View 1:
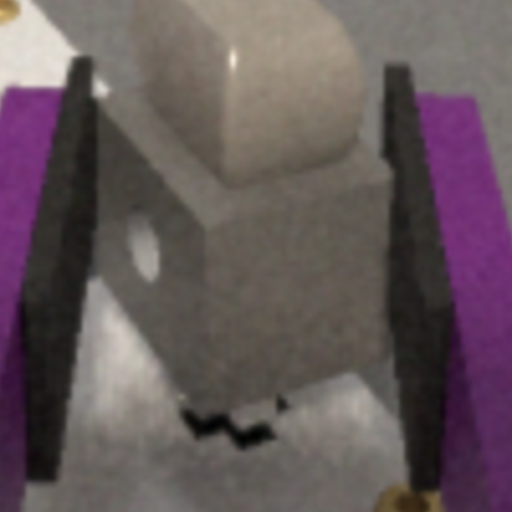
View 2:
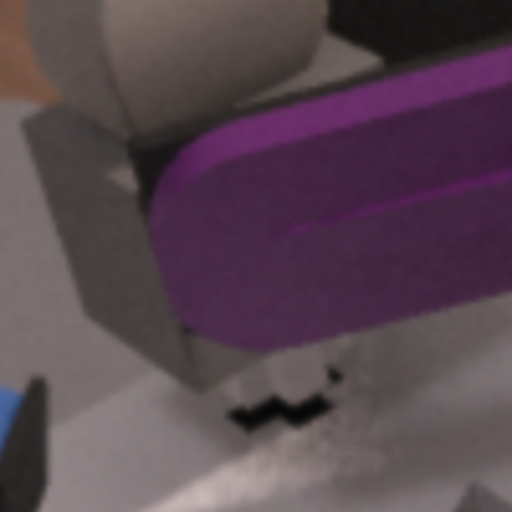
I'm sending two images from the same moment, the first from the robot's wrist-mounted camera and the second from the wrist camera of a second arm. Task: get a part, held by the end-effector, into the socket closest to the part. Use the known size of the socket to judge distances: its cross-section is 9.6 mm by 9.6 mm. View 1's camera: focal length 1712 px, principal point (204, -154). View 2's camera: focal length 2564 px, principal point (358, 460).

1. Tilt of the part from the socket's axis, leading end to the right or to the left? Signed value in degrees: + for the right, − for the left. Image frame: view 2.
0

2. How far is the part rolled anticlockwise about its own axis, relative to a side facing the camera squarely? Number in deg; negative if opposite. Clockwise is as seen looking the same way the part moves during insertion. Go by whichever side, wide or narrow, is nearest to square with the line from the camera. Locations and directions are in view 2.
25

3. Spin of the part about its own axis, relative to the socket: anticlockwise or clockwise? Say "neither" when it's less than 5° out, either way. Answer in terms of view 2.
neither

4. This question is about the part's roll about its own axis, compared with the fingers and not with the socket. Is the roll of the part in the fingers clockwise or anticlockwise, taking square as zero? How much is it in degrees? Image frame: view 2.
28° anticlockwise
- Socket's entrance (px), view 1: (234, 410)
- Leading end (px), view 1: (234, 393)
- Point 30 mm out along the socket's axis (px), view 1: (241, 118)
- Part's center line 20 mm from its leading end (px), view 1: (239, 200)
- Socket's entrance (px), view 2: (284, 396)
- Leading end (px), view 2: (281, 375)
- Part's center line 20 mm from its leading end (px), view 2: (219, 163)
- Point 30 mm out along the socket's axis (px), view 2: (192, 73)
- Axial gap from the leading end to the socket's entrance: 2 mm
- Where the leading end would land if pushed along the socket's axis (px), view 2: (287, 396)
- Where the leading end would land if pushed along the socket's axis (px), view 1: (233, 412)
